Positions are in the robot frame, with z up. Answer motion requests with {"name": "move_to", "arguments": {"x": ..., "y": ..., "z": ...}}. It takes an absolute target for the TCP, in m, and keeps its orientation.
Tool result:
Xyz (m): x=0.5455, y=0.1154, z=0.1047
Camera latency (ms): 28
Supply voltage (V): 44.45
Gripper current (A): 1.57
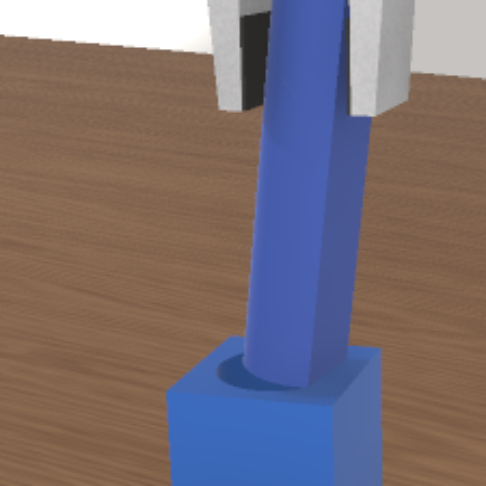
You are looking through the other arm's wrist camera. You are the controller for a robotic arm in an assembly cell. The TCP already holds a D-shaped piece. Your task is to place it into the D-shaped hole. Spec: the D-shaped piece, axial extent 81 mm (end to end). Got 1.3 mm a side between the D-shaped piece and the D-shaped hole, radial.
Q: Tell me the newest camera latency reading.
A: 28 ms

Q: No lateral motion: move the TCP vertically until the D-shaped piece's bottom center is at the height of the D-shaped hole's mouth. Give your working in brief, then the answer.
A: Now at x=0.5455, y=0.1154, z=0.1047
Move by x=0.0000, y=0.0000, z=-0.0019
x: 0.5455 + 0.0000 = 0.5455
y: 0.1154 + 0.0000 = 0.1154
z: 0.1047 - 0.0019 = 0.1028
Final answer: {"name": "move_to", "arguments": {"x": 0.5455, "y": 0.1154, "z": 0.1028}}
